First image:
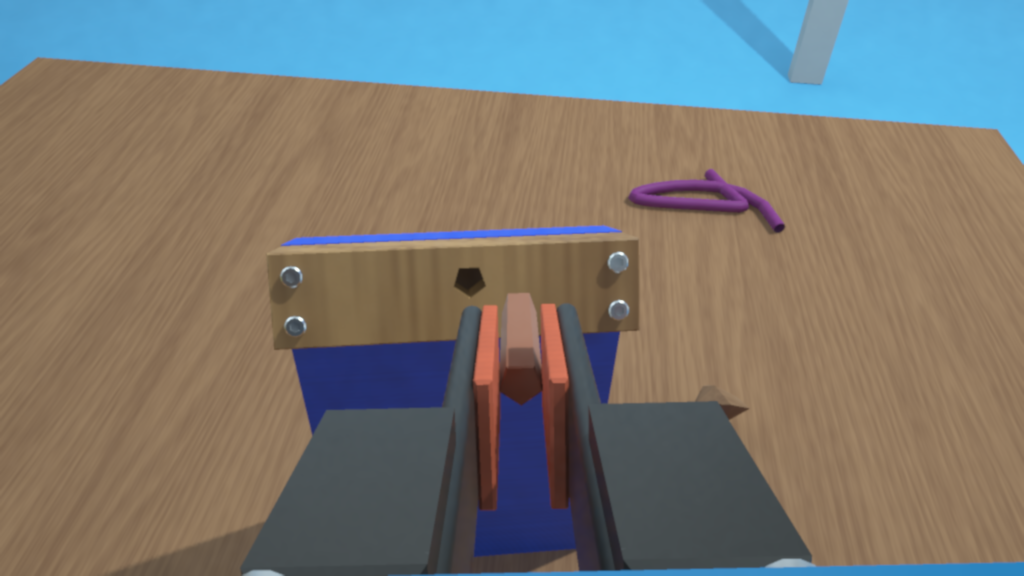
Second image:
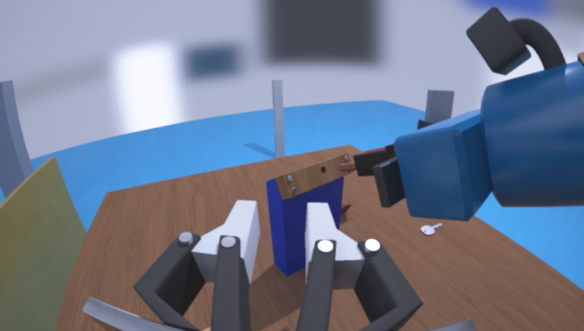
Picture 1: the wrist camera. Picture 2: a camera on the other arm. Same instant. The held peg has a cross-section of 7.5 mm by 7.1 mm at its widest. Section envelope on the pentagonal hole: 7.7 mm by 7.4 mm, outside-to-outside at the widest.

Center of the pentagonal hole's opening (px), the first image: (469, 281)
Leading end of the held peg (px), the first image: (518, 306)
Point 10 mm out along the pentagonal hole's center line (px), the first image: (471, 287)
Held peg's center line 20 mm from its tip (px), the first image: (519, 338)
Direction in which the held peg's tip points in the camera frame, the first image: [0.00, -0.28, 0.96]
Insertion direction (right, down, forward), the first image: [-0.10, -0.15, 0.98]
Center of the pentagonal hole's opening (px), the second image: (323, 169)
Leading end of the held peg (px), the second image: (340, 167)
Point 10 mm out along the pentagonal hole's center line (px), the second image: (329, 167)
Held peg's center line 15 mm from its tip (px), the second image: (350, 166)
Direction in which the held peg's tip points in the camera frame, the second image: [-0.43, 0.08, 0.90]
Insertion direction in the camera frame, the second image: [-0.48, 0.23, 0.85]
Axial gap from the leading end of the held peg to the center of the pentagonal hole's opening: 14.4 mm
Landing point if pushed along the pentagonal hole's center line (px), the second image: (331, 170)
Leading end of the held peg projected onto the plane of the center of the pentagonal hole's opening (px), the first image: (512, 296)

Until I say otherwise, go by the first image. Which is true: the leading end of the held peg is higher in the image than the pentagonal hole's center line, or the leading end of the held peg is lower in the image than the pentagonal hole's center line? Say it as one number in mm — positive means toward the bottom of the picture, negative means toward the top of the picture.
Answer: 3.7

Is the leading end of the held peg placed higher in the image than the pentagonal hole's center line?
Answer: No

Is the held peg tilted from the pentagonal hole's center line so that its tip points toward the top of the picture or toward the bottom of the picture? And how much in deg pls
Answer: 8° up

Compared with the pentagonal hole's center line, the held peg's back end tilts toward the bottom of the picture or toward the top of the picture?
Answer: Down

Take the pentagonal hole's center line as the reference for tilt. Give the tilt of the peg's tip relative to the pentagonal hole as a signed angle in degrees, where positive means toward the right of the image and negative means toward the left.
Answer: +6°

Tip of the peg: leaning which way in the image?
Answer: Right

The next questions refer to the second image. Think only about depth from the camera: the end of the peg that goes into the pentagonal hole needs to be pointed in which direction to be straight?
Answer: Toward the camera

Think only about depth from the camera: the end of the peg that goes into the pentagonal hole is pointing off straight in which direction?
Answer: Away from the camera
